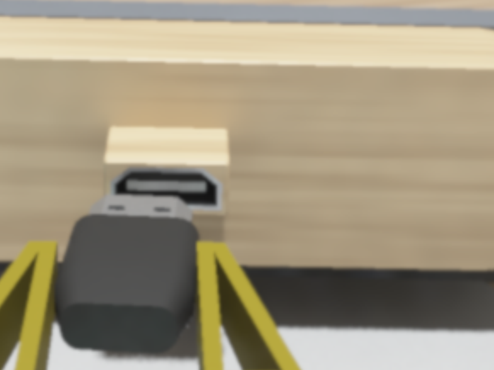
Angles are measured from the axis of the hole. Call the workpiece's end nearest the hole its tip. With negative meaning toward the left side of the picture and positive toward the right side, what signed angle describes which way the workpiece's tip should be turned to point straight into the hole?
-2.6°
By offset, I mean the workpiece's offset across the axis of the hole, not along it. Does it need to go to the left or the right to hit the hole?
right
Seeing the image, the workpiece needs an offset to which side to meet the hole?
The right
